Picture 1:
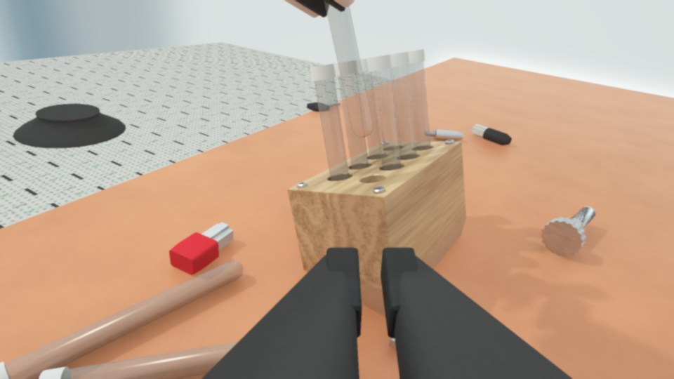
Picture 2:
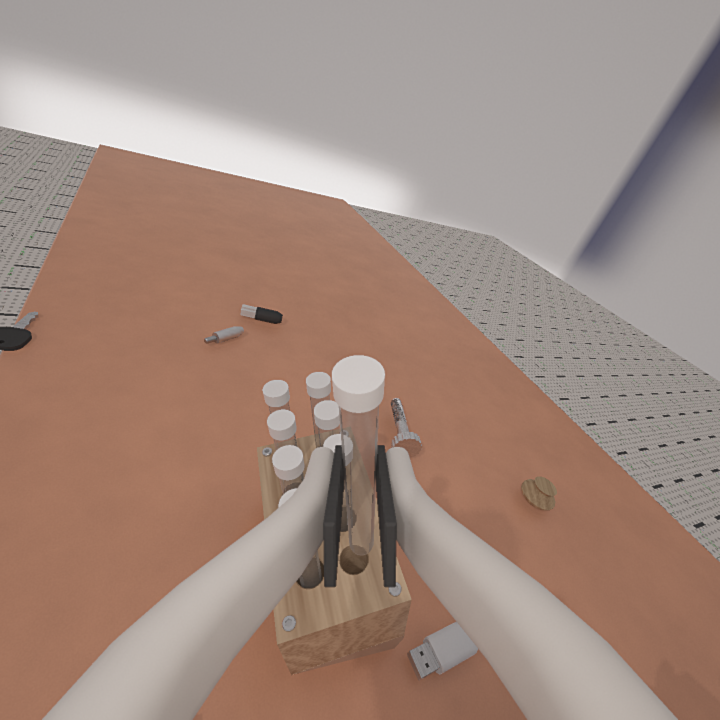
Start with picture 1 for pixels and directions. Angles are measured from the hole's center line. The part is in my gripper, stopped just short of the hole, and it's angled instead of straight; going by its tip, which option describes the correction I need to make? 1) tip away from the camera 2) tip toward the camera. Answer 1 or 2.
2
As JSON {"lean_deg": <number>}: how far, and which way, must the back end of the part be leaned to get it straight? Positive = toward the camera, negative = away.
{"lean_deg": -3}
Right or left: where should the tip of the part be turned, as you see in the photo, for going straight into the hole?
left
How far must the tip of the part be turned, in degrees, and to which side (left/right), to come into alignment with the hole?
4 degrees, left
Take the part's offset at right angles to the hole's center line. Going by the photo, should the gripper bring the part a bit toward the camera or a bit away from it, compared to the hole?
A bit away from the camera, 6 mm.
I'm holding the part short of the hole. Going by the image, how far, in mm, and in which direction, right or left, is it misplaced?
1 mm, left
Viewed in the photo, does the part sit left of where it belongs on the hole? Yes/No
Yes
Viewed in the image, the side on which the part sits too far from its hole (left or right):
Left
